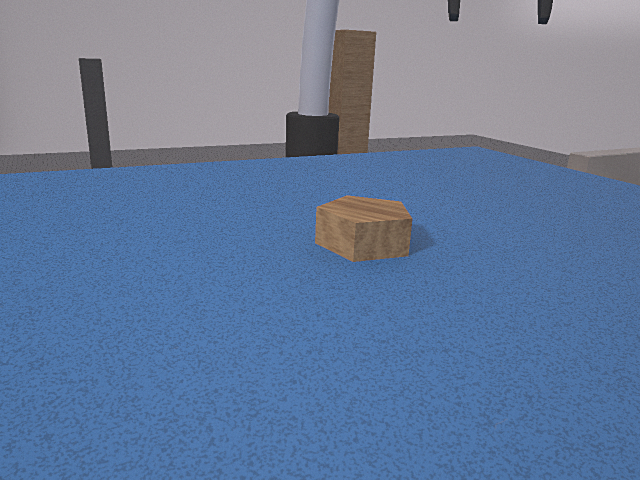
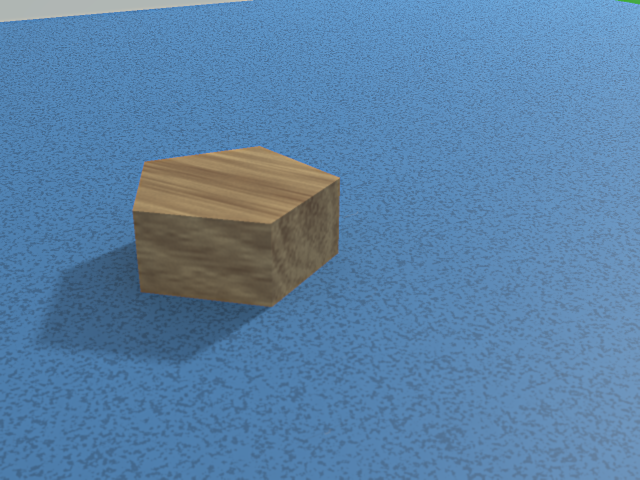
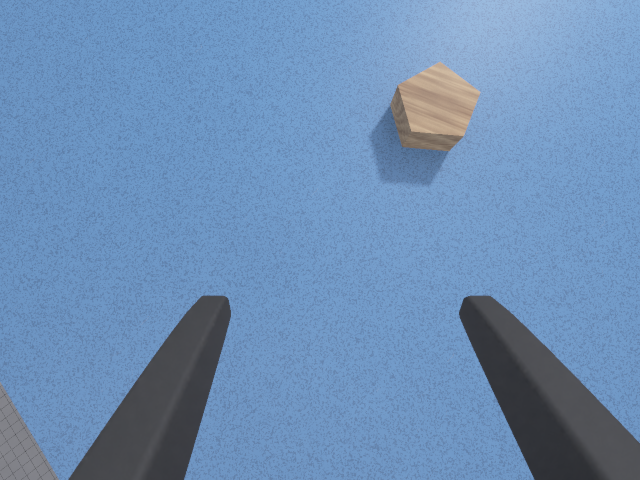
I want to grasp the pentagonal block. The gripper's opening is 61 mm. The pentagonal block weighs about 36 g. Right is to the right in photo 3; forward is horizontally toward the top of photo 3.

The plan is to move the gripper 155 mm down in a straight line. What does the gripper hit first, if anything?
The table
